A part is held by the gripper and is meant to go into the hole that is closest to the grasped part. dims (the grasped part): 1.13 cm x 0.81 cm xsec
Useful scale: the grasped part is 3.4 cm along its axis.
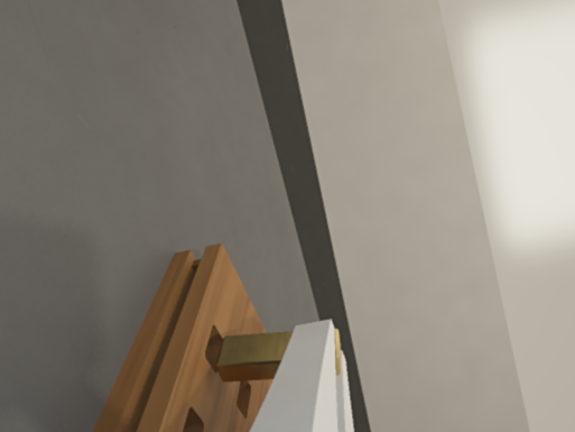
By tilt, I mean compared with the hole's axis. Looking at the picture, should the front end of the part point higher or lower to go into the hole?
lower
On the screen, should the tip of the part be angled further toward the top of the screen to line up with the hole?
No
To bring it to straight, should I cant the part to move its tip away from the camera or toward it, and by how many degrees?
Tip away from the camera, 6°
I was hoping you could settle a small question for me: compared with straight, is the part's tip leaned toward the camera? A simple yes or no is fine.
Yes
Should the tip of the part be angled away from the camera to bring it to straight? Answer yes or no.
yes
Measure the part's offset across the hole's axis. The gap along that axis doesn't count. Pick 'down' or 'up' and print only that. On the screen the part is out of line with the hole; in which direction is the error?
down
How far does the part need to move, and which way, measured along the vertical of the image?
3.3 mm toward the top
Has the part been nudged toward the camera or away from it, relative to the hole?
Toward it
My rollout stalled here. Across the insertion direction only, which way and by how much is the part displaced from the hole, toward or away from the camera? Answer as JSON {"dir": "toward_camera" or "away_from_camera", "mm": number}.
{"dir": "toward_camera", "mm": 2.1}
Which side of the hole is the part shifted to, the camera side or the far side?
The camera side, 2.1 mm.
